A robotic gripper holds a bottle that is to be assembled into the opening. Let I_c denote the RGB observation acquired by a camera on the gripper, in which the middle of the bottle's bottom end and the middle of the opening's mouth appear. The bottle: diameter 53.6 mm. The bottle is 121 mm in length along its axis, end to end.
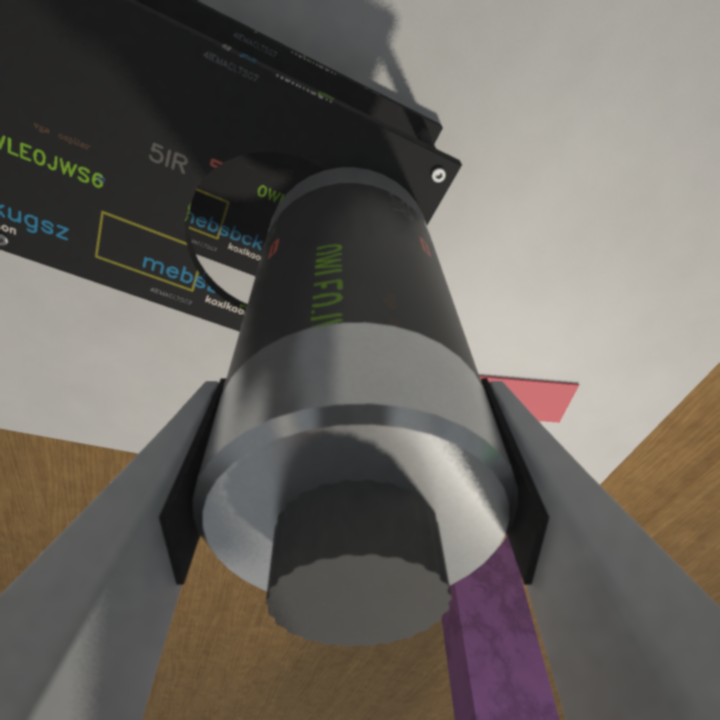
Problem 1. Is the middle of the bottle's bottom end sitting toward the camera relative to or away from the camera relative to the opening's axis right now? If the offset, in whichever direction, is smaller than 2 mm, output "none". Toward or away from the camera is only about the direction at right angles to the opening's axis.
toward
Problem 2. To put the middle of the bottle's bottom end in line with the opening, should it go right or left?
left
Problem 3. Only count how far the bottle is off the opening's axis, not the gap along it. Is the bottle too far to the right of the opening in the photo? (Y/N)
Y
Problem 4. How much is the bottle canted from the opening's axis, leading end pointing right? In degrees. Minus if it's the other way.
-1.0
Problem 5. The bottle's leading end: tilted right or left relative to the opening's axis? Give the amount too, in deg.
left, 1.0°
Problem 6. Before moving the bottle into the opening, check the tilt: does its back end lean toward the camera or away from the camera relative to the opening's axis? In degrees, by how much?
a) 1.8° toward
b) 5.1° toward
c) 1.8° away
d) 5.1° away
a
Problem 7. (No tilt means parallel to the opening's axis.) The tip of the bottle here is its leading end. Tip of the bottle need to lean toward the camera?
Yes
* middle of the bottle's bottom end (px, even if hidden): x=348, y=246
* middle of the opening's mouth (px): x=276, y=244
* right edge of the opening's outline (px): x=365, y=259
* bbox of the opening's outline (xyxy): [185, 152, 366, 319]
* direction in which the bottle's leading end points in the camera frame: [-0.02, -0.60, 0.80]
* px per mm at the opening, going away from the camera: 2.6
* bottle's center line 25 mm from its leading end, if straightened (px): x=347, y=284
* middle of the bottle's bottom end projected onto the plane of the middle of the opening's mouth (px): x=348, y=242
